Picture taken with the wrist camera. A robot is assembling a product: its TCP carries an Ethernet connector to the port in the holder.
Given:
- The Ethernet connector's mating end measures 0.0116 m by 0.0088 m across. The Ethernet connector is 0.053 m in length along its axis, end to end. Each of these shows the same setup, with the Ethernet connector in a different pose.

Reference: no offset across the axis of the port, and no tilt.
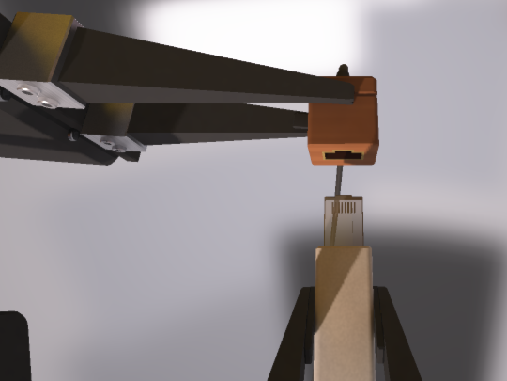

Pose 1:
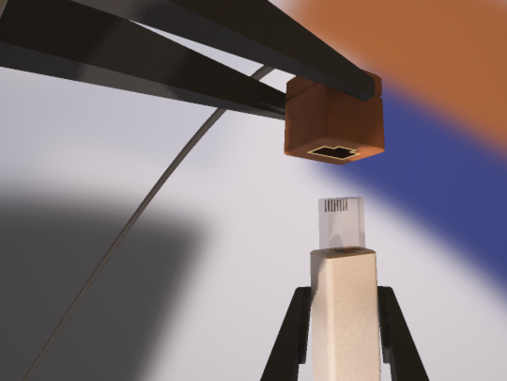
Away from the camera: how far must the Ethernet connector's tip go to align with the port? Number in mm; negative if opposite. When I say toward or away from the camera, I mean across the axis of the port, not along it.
-7.3
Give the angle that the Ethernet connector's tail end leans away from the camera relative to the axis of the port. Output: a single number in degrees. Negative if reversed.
+11
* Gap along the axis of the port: 11.6 mm

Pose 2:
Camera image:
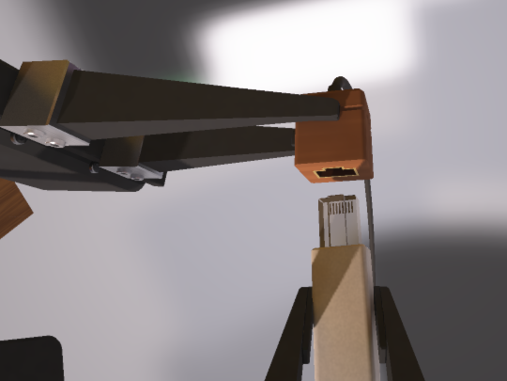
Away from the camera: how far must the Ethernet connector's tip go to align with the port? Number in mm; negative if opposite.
-2.7
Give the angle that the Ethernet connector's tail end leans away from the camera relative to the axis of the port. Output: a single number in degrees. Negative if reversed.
-1
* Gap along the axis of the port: 7.5 mm

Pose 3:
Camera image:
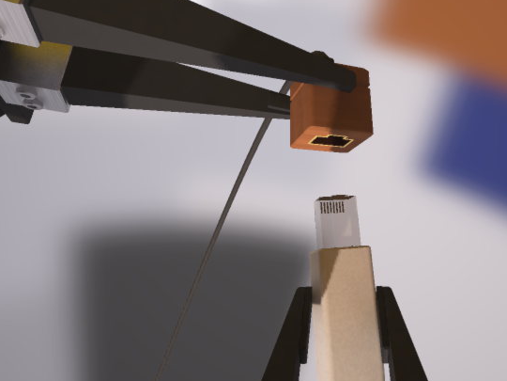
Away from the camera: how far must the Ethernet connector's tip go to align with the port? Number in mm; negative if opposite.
+1.4
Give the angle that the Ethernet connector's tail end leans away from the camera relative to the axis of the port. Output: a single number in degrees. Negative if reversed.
+1
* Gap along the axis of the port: 18.9 mm

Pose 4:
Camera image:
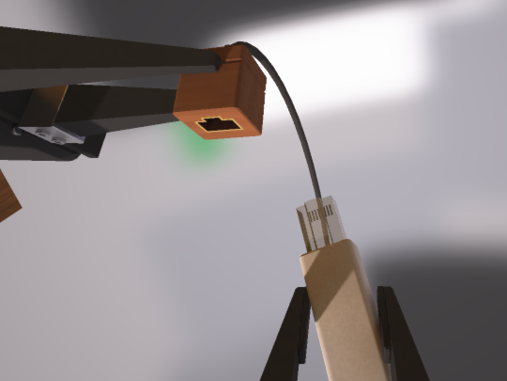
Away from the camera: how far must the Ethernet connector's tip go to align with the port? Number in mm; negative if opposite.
-1.5
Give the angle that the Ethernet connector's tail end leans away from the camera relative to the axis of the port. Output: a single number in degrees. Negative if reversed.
-8
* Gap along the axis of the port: 23.6 mm

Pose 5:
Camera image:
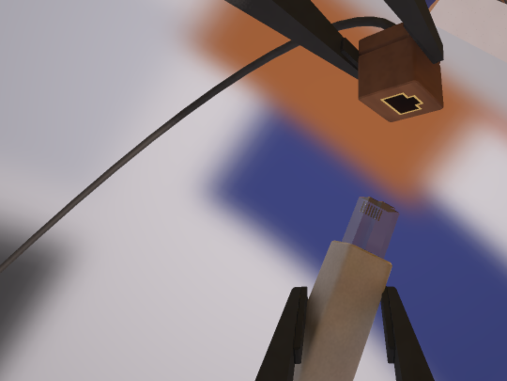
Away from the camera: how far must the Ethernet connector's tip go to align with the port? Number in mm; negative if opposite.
-4.9
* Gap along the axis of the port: 31.9 mm

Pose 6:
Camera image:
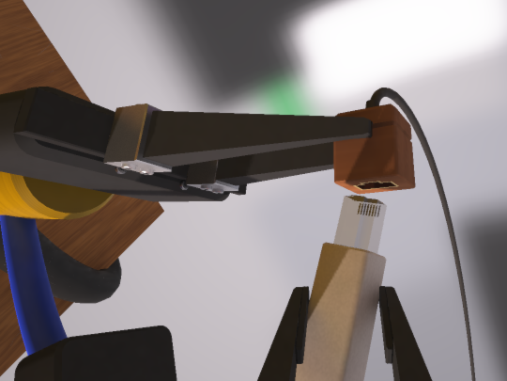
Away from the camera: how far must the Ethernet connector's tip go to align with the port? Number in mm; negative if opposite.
+7.6
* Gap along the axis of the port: 6.0 mm

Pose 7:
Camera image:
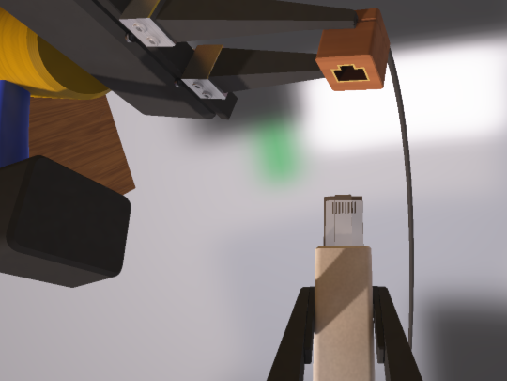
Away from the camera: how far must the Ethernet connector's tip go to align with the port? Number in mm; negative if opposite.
+5.7
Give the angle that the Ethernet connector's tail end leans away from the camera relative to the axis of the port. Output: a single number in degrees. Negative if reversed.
+6
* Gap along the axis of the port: 50.1 mm
